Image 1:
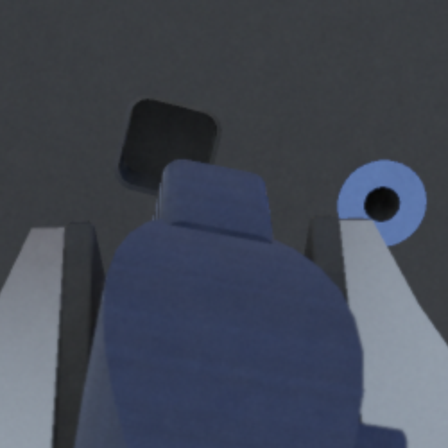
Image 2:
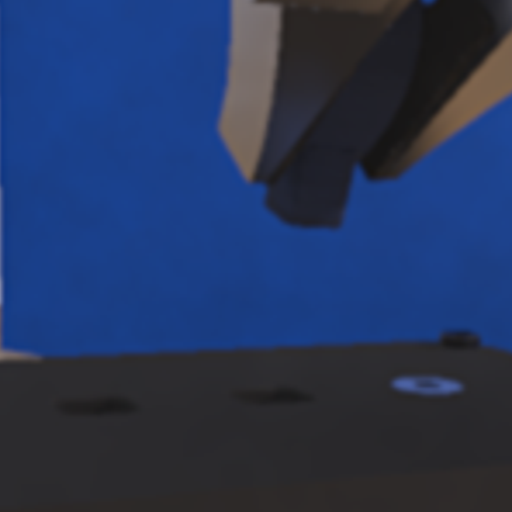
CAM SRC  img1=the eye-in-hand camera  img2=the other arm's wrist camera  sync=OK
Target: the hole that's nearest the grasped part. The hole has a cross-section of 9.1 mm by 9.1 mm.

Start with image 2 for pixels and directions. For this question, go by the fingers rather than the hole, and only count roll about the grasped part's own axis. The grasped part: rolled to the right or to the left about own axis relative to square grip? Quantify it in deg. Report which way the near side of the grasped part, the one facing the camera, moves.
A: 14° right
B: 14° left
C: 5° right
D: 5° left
B
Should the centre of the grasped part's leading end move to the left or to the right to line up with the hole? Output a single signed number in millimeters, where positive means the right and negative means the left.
-3.5
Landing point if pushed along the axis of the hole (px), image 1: (205, 155)
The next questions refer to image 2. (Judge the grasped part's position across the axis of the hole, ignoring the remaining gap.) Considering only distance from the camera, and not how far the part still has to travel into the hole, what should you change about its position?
Move it closer to the camera
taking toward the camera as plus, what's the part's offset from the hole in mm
-2.0 mm
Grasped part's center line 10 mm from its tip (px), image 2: (318, 139)
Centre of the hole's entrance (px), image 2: (269, 394)
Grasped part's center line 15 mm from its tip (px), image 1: (211, 315)
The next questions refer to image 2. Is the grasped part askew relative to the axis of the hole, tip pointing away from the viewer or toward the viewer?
Away
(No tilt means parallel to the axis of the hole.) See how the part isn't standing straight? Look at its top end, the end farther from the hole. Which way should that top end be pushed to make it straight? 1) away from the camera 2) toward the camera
1
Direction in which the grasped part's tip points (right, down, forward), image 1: [-0.02, -0.56, 0.83]
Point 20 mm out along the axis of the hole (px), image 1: (159, 194)
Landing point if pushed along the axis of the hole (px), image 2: (296, 392)
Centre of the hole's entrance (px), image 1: (167, 149)
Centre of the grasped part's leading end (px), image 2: (302, 216)
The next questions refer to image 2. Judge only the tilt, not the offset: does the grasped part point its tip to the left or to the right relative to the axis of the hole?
Left
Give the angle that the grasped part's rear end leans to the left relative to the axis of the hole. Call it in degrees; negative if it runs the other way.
-10
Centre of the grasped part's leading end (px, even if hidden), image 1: (207, 209)
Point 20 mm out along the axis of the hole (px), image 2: (273, 237)
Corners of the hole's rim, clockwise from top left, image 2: (222, 389), (286, 385), (317, 400), (251, 404)
